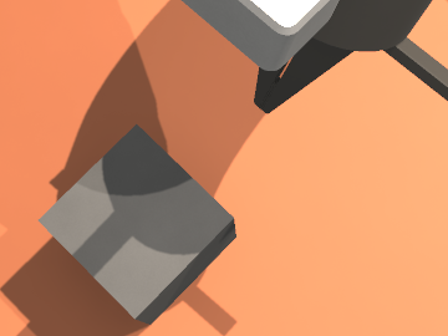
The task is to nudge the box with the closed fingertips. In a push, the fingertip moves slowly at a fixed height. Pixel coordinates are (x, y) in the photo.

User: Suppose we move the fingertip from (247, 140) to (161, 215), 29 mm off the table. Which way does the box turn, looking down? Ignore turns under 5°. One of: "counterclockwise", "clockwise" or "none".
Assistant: none
